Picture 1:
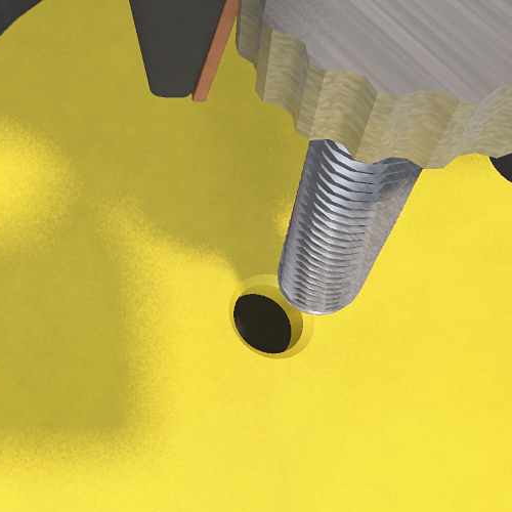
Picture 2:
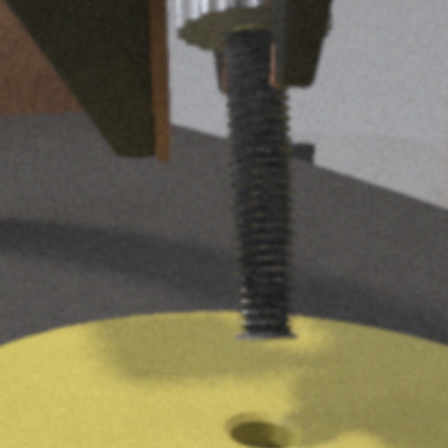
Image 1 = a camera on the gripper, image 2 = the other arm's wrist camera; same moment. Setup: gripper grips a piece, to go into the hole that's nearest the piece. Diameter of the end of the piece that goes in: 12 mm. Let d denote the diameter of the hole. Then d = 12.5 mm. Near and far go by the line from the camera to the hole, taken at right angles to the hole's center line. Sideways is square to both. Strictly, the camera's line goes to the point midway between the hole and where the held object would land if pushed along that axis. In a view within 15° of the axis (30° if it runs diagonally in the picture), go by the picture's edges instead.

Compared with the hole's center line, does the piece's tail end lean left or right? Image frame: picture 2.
left
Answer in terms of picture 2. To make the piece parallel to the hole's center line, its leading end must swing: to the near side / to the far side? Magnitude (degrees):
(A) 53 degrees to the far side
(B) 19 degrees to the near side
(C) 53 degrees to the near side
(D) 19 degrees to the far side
D
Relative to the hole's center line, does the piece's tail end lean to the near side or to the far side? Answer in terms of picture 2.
far side
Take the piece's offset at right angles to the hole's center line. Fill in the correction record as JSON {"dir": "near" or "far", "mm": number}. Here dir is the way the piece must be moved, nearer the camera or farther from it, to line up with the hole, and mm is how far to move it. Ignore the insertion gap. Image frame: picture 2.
{"dir": "near", "mm": 1}
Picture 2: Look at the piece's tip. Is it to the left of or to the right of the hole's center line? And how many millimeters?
left, 1 mm
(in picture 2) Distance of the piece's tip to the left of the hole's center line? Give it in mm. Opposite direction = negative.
1
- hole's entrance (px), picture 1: (272, 315)
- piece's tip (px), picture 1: (318, 278)
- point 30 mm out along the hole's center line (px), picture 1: (372, 237)
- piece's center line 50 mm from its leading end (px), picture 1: (399, 63)
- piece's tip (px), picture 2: (266, 339)
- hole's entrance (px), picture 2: (263, 430)
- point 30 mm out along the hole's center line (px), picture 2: (280, 277)
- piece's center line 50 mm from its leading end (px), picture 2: (256, 67)
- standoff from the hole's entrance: 18 mm
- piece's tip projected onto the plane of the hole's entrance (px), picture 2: (257, 427)
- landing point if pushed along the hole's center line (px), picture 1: (265, 320)
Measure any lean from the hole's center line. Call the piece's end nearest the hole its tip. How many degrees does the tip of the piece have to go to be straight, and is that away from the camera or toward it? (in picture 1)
17°, toward the camera
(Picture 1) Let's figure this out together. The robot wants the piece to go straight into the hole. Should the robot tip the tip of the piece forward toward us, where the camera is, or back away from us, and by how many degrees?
Forward toward us, 17 degrees.
